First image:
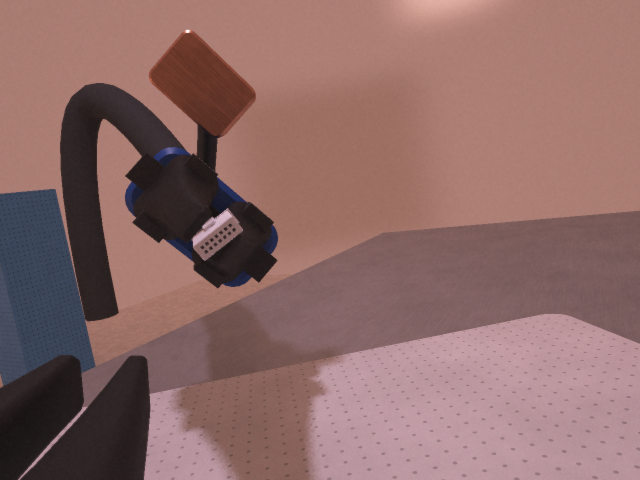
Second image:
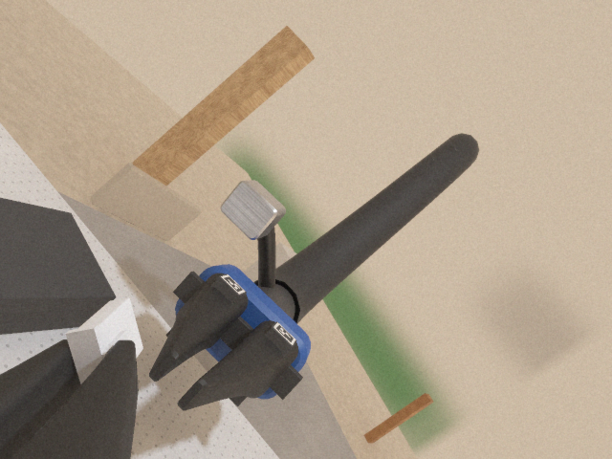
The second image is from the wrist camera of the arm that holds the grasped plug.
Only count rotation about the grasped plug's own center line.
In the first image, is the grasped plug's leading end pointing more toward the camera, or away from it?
toward

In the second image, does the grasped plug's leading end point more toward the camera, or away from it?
away

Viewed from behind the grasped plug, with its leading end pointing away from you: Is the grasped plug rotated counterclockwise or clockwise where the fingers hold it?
counterclockwise

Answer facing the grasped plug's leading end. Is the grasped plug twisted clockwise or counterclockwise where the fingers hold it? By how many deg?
clockwise, 11°
